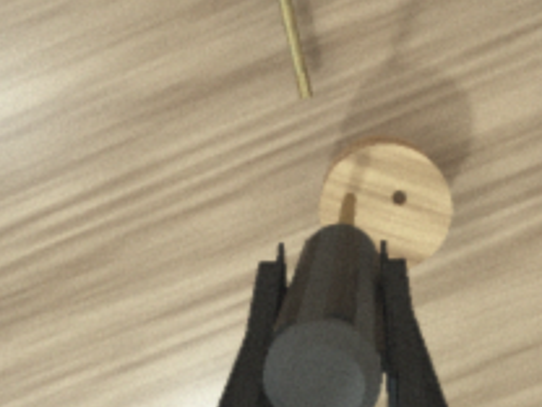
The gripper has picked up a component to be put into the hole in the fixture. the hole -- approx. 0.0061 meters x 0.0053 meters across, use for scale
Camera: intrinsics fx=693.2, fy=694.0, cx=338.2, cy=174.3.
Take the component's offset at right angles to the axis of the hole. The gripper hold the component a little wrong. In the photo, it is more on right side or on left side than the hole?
Left side

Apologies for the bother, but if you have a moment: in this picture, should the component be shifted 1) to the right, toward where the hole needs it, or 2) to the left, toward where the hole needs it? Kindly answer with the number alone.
1

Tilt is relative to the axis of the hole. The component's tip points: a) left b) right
b

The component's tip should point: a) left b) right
a
